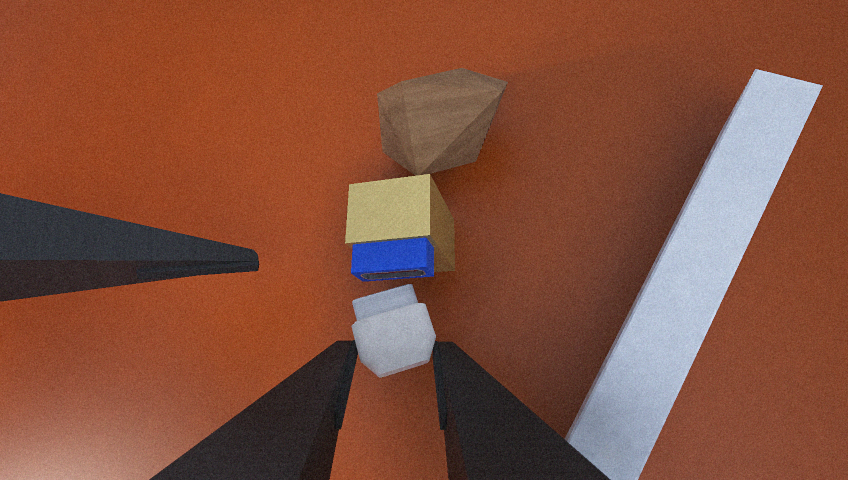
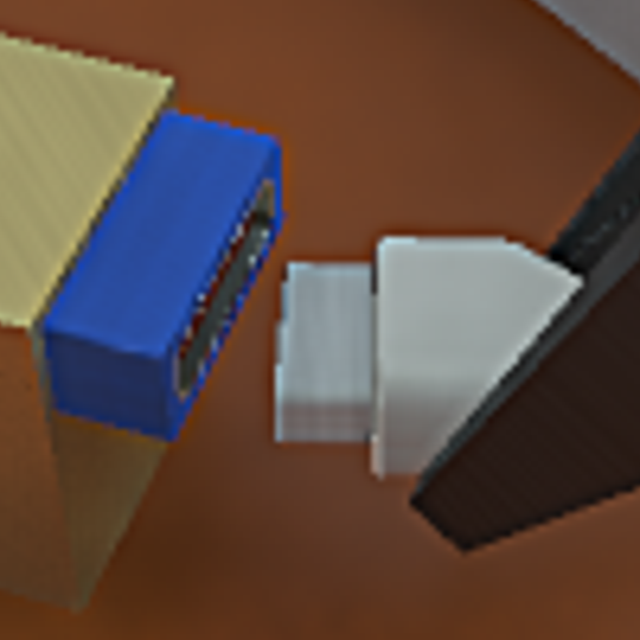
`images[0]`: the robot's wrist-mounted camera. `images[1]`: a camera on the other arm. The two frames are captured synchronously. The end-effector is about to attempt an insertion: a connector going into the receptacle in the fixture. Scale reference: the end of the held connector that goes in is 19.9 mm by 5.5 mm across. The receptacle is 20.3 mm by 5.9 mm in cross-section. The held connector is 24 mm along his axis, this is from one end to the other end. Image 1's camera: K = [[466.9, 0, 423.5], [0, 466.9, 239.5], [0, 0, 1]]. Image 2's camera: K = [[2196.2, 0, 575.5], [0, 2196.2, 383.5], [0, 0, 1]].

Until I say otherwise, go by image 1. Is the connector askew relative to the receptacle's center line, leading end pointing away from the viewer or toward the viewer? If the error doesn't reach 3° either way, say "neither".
away

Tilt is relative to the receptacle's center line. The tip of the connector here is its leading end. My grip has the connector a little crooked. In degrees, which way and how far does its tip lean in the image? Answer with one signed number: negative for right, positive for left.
17.3°

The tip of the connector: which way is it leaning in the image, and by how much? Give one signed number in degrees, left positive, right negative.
17.3°

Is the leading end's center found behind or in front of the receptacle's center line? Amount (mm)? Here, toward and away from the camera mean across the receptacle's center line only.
2 mm behind

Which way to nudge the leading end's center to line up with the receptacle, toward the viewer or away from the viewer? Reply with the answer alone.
toward

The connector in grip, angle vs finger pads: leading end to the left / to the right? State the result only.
left

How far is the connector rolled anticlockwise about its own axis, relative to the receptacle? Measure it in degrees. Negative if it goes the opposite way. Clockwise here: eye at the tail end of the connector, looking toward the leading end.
-17.6

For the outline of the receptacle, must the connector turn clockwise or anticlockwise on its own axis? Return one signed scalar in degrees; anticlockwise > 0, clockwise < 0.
17.6
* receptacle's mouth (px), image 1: [392, 274]
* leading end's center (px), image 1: [382, 293]
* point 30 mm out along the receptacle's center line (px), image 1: [390, 371]
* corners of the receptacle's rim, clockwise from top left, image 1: [359, 274], [420, 269], [425, 274], [366, 279]
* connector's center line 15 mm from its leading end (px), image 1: [395, 338]
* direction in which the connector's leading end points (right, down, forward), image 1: [-0.30, -0.87, 0.39]
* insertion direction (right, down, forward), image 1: [0.00, -0.93, 0.36]
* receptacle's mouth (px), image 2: [226, 286]
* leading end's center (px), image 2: [279, 349]
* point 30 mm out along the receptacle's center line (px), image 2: [590, 380]
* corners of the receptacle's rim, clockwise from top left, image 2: [270, 174], [272, 223], [181, 404], [175, 356]
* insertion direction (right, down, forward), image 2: [-0.96, -0.25, 0.12]
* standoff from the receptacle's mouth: 6 mm
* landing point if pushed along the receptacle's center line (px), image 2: [210, 331]
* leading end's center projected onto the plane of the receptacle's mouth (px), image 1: [383, 276]
